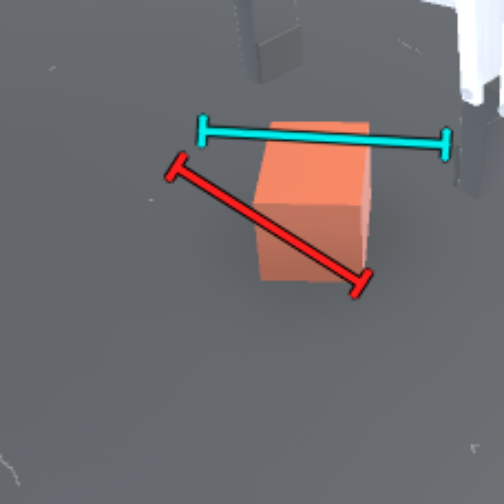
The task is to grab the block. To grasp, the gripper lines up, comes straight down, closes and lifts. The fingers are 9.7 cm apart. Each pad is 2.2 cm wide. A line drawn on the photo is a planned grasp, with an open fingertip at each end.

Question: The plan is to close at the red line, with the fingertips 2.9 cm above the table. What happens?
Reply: It slips out as the fingers close.
